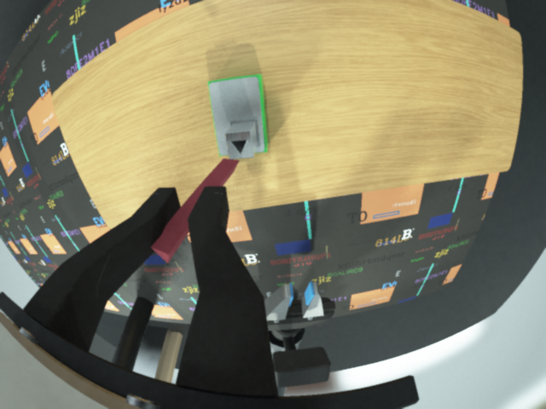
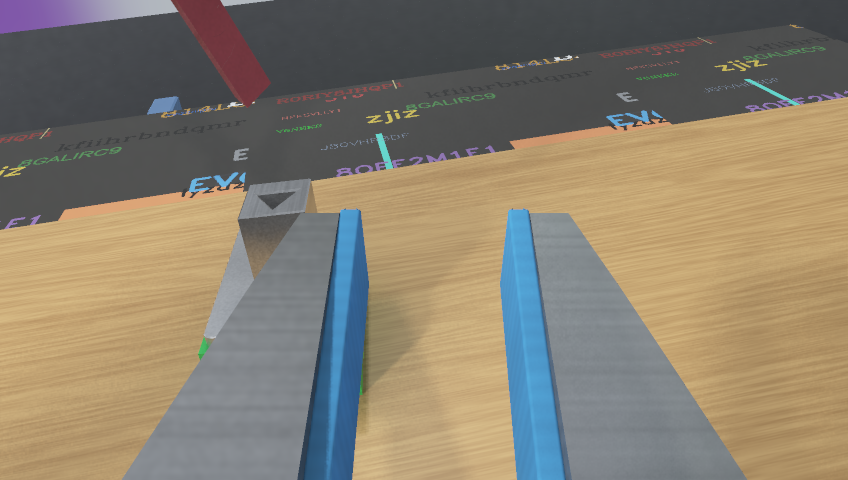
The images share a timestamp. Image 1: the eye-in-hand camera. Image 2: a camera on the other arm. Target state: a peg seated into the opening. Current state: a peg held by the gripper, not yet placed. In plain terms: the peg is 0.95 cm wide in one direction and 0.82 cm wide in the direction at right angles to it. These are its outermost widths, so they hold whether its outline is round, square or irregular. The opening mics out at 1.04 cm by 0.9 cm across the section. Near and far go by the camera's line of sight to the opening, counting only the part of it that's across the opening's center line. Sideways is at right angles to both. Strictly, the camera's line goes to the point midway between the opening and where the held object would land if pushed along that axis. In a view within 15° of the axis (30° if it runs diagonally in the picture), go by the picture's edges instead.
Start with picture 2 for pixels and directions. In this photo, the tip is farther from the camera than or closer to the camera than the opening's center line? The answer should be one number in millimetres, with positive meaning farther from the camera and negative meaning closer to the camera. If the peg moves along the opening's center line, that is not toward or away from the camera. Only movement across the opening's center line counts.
-1.5

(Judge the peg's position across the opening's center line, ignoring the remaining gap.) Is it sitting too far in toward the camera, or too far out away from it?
Too far in toward the camera

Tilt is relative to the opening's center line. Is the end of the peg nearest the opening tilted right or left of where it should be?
right

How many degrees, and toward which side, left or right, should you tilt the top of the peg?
19 degrees, right

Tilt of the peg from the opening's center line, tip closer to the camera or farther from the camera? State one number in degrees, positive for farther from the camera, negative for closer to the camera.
+4

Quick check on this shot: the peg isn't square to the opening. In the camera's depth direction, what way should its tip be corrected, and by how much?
Toward the camera, 4°
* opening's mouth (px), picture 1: [239, 145]
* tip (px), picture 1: [232, 163]
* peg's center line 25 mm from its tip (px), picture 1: [207, 193]
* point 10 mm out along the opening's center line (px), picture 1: [236, 150]
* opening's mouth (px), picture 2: [275, 196]
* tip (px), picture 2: [251, 96]
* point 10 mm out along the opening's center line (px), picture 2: [267, 160]
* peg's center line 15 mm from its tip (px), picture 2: [213, 38]
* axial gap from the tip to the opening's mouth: 26.8 mm
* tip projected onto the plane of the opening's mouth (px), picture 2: [275, 199]
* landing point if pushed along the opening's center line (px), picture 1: [240, 147]
